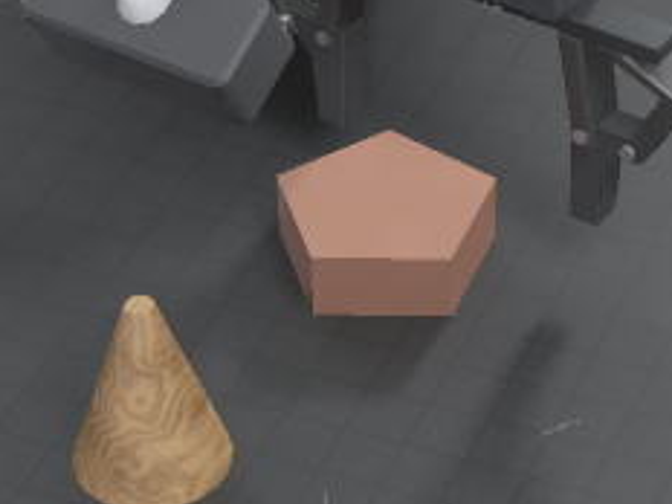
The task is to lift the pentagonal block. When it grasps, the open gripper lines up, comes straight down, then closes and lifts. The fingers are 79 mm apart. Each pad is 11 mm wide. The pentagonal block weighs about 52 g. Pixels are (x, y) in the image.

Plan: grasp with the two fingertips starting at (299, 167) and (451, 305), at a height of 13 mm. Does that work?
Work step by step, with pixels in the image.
Way in: clear.
The fingers overlap it by 9 mm from their tips.
Width at the pads: 60 mm
Once gripped, the pads press on it about 20° from head-on.
Weight: about 52 g
Center of mass: (385, 227), 6 mm horizontally from the middle of where it's gripped
The pads can hold that.
Answer: Yes.
